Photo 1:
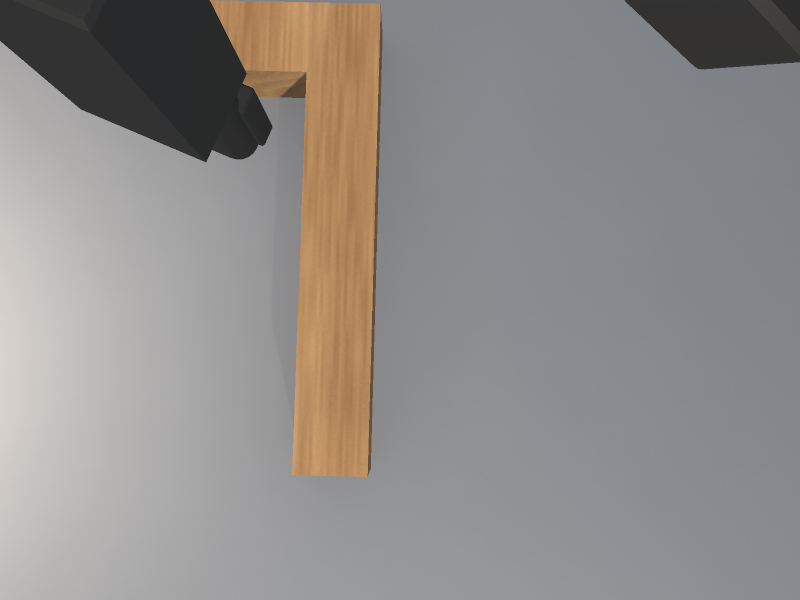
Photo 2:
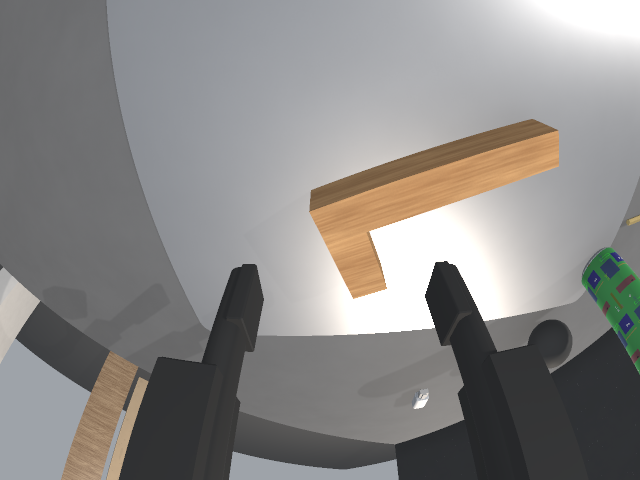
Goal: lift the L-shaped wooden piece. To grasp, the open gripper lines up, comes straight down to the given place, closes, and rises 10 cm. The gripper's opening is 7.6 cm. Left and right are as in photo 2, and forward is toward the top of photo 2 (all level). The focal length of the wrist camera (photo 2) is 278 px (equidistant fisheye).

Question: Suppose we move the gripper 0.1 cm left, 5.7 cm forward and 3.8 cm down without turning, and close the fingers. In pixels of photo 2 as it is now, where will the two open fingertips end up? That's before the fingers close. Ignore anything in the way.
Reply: (259, 130) and (424, 131)

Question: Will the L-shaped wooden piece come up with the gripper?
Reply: No.
